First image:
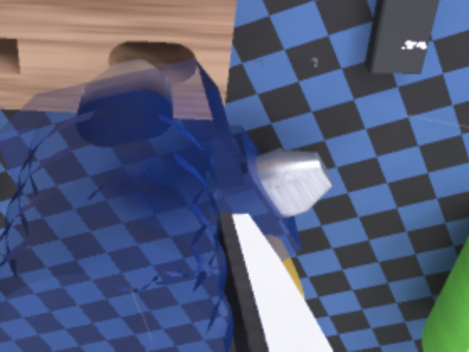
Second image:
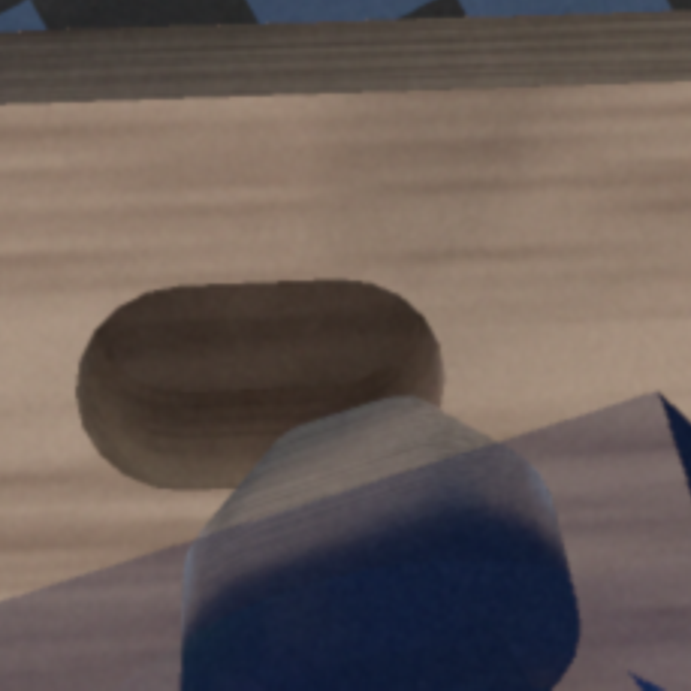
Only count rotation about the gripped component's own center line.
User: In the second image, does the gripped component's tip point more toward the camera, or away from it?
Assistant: away

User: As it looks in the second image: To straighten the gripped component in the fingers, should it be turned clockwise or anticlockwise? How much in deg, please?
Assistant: clockwise, 16.7°

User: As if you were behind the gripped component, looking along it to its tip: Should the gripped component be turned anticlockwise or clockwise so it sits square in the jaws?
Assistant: clockwise

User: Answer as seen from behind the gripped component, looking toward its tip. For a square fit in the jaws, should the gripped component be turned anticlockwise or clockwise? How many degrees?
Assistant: clockwise, 16.7°
